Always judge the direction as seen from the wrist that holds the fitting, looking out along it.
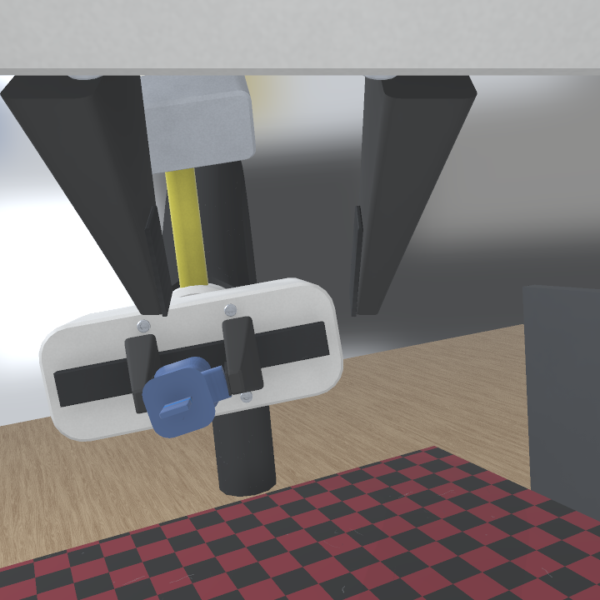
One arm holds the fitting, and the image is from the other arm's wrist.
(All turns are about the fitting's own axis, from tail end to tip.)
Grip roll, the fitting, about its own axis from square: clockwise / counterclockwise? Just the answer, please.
clockwise
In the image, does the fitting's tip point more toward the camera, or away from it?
toward
